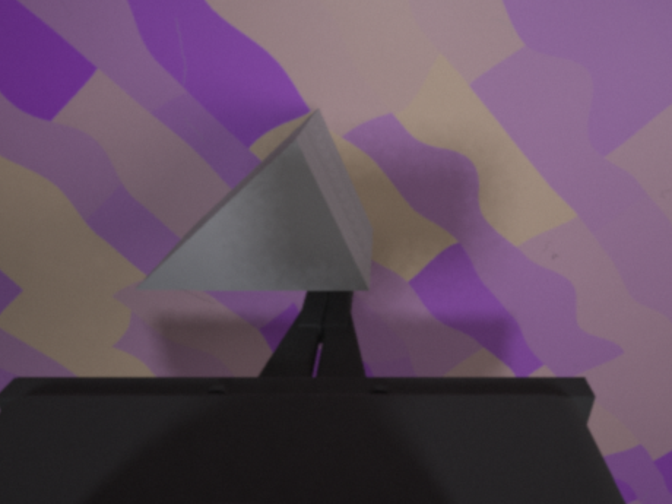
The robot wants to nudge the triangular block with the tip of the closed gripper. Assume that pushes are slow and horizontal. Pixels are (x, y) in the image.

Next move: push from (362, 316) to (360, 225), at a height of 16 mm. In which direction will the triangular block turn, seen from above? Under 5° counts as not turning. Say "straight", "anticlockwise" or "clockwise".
anticlockwise
